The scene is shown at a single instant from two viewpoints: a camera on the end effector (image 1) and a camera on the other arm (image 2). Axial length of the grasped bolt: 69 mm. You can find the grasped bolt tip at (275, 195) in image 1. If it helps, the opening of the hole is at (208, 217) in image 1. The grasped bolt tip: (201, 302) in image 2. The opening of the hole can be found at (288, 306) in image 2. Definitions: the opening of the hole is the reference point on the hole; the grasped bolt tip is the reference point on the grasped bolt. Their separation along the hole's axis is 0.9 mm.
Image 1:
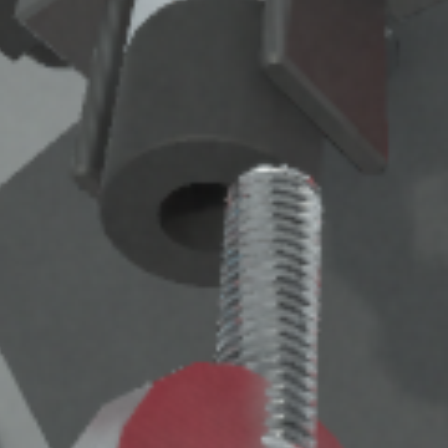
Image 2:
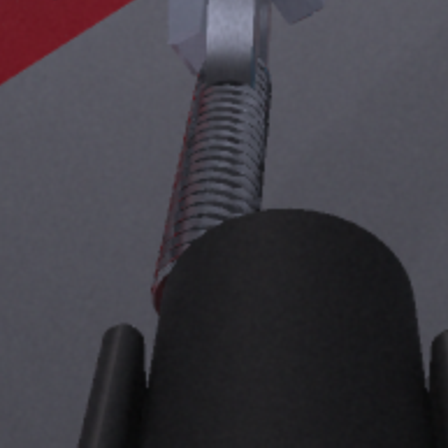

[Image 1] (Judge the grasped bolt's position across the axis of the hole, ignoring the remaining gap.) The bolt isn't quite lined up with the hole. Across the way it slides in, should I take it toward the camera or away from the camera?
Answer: away
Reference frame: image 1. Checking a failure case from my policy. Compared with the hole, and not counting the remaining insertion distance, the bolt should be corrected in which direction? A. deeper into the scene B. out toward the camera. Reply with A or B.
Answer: A
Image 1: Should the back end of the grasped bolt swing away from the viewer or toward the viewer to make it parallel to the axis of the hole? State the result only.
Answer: Toward
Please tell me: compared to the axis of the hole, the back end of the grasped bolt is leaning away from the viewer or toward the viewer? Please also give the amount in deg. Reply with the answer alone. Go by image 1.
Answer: 2° away
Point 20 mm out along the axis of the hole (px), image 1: (195, 366)
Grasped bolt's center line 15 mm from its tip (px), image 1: (268, 309)
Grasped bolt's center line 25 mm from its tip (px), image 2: (228, 122)
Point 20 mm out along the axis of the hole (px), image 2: (291, 149)
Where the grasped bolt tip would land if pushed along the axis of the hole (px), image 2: (200, 310)
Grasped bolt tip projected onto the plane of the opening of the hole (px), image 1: (275, 189)
